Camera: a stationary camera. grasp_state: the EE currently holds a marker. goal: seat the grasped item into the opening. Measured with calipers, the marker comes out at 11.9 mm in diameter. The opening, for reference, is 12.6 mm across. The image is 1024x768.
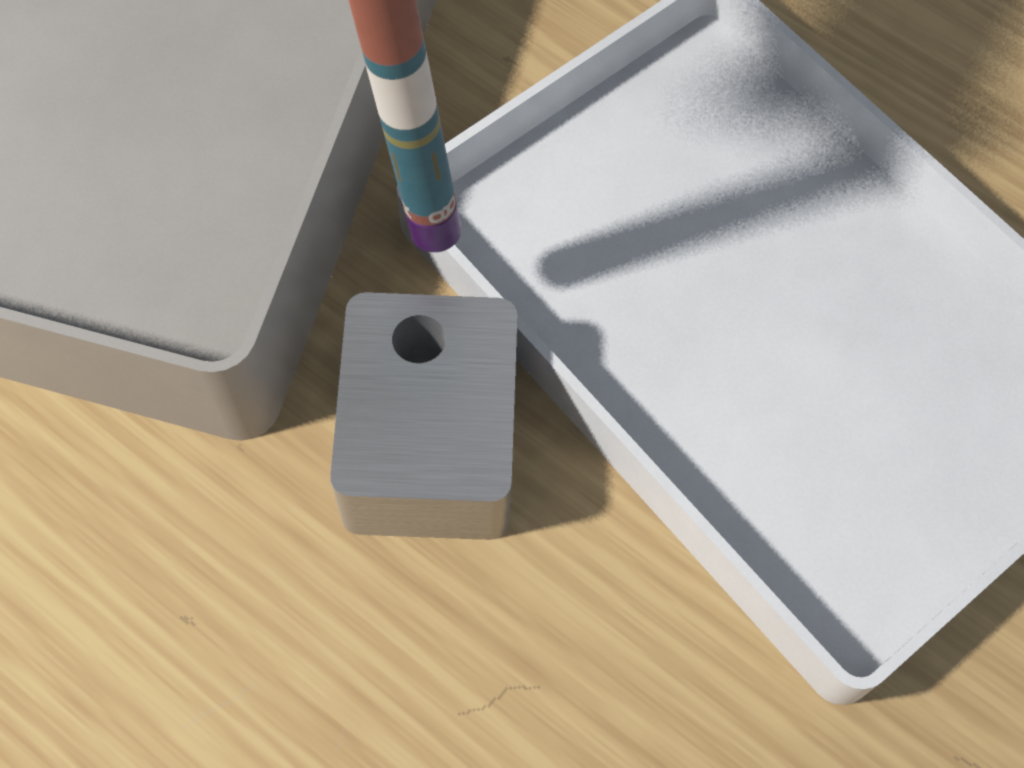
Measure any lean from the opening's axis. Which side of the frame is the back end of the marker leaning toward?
Left
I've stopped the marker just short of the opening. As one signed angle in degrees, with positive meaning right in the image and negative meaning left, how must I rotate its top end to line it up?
5°
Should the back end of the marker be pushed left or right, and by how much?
Right, 5°
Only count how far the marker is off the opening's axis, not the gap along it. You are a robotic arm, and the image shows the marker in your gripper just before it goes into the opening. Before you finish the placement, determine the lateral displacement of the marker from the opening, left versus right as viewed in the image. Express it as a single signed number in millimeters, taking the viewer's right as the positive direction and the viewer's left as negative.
+5.9 mm
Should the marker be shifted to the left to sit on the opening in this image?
Yes
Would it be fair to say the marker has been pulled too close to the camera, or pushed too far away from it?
pushed
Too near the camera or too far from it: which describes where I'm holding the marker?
Too far from it.
